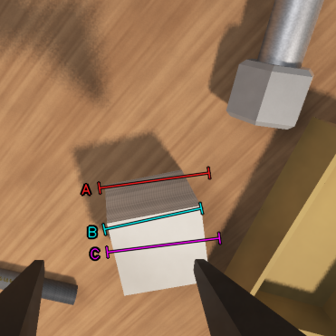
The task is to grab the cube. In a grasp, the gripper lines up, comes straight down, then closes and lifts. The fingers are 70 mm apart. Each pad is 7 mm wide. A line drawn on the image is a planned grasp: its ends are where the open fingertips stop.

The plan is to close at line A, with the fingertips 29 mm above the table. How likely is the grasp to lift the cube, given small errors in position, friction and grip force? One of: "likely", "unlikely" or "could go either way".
unlikely
